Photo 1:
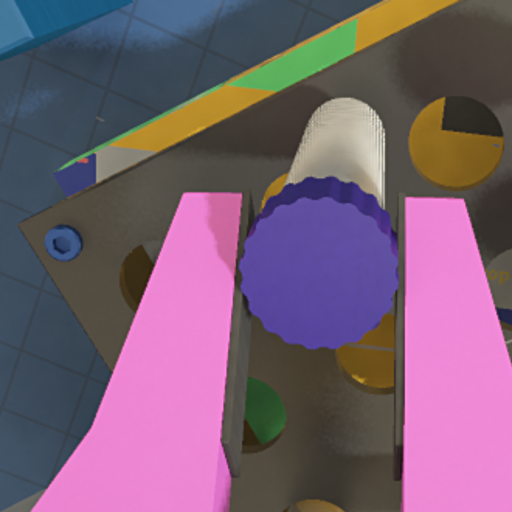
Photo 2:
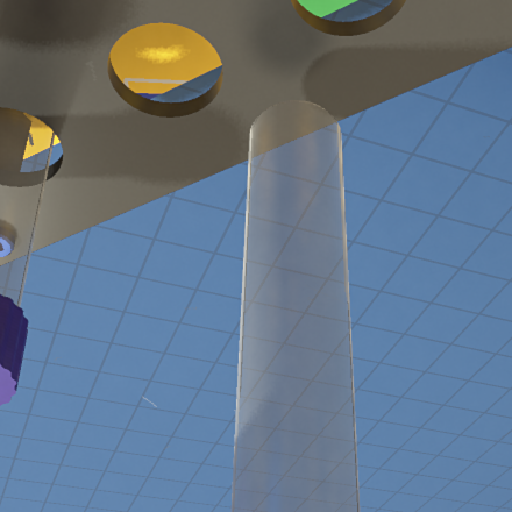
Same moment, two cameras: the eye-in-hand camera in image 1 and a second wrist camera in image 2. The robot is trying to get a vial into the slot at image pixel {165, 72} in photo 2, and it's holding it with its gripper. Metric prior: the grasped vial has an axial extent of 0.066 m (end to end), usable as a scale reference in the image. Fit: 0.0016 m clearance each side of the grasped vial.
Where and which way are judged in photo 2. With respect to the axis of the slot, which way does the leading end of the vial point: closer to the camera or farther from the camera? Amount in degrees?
1.3 degrees closer
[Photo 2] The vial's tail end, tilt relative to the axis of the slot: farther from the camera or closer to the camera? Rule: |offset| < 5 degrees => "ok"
ok
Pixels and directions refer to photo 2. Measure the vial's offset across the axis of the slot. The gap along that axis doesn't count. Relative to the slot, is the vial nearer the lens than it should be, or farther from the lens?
Farther
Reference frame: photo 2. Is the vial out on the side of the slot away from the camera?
Yes
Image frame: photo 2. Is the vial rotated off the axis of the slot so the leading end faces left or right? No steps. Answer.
Right
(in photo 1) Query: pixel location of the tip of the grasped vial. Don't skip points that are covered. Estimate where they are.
(345, 136)
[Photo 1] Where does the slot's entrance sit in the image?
(456, 144)
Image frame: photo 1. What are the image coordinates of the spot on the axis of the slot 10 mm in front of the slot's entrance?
(457, 159)
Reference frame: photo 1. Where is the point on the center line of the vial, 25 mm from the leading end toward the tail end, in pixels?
(338, 174)
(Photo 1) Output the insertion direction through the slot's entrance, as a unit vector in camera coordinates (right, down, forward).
[0.03, -0.39, 0.92]
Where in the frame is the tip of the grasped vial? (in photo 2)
(295, 132)
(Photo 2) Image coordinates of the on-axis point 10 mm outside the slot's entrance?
(161, 125)
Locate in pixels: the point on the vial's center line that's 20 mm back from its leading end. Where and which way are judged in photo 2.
(295, 261)
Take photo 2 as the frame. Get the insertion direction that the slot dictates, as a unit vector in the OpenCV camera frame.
[-0.04, -0.77, 0.63]
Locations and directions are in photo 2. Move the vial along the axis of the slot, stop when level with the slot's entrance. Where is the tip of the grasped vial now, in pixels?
(292, 85)
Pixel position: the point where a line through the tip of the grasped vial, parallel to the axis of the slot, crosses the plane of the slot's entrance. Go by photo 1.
(350, 124)
